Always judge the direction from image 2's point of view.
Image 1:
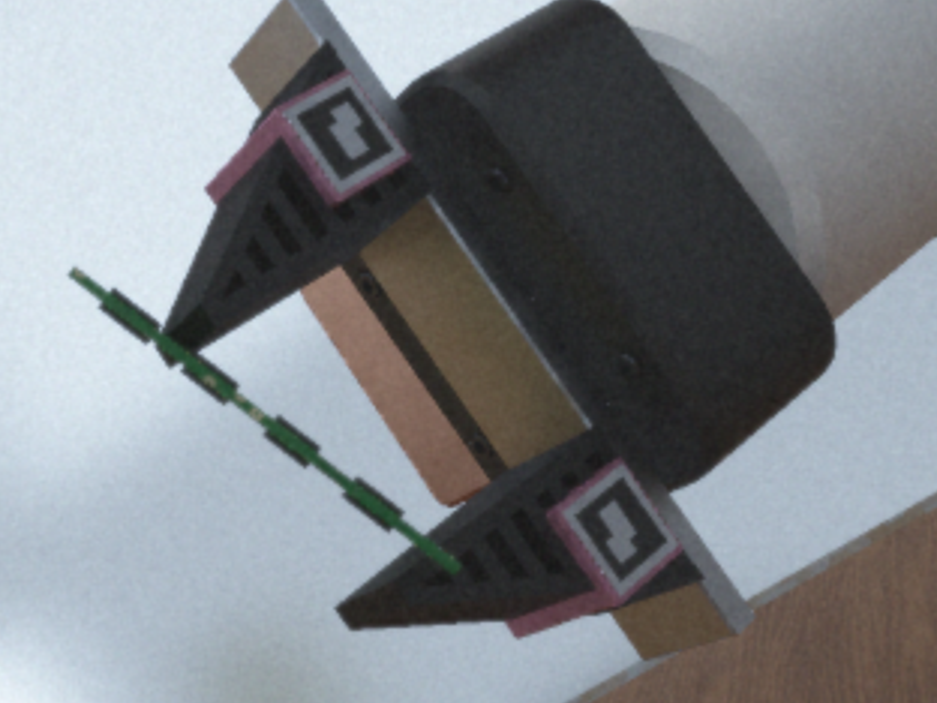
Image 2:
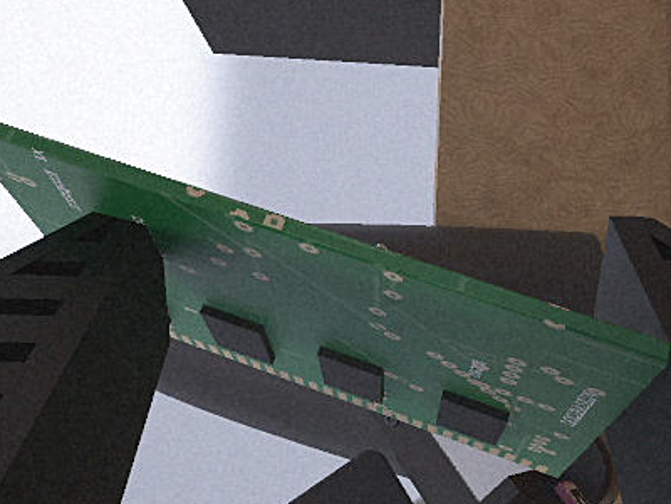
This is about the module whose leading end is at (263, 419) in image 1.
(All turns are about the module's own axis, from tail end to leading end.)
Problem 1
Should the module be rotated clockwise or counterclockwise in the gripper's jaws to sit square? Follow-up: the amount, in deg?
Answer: 18° counterclockwise
